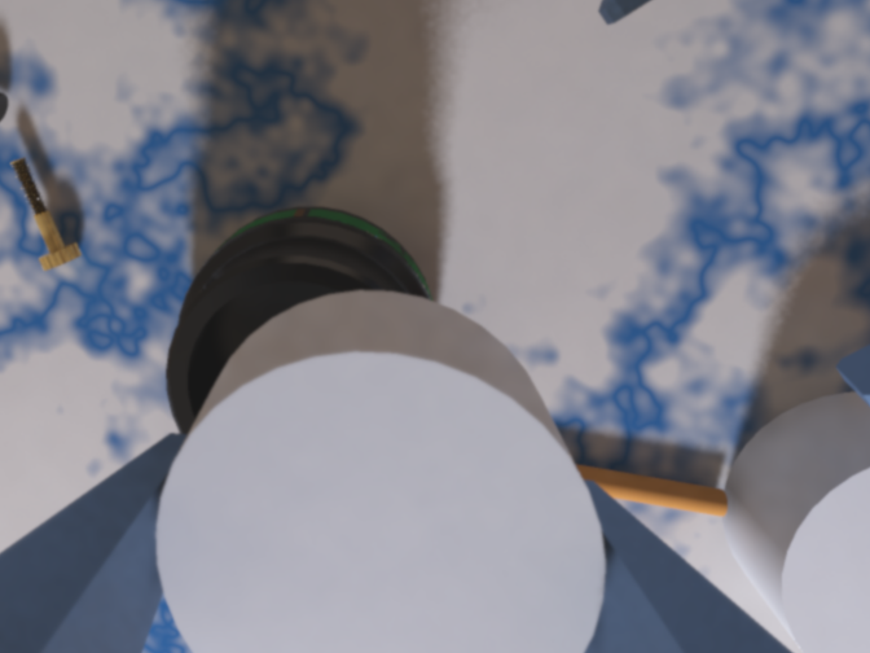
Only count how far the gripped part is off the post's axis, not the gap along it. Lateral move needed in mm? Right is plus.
-15.3 mm

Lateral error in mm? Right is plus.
15.3 mm
